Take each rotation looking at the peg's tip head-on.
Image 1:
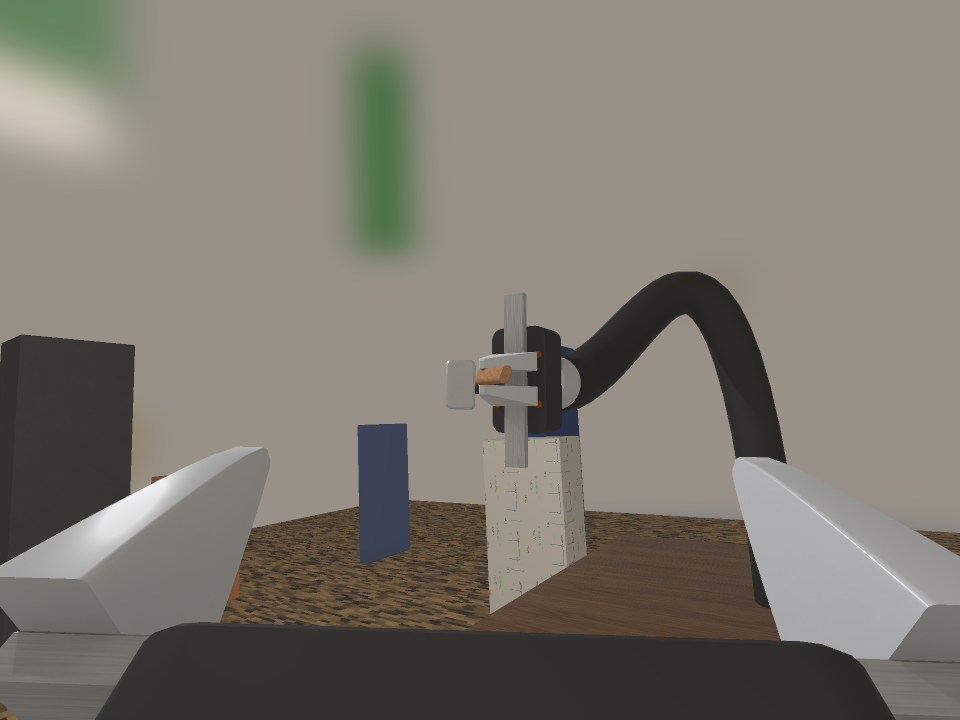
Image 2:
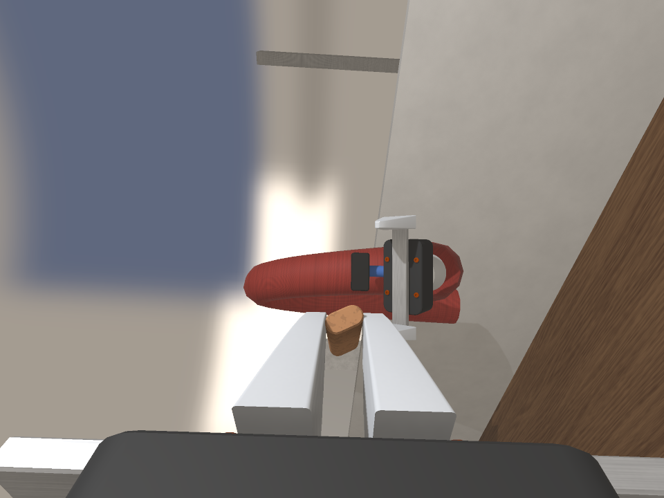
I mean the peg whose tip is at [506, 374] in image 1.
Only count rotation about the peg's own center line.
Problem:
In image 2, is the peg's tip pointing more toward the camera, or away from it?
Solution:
Away
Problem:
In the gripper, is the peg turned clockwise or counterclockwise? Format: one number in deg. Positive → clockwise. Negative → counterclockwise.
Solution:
+25
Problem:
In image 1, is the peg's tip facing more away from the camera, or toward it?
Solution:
Toward
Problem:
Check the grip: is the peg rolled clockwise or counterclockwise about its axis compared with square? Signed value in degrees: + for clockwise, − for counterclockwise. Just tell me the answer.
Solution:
+25
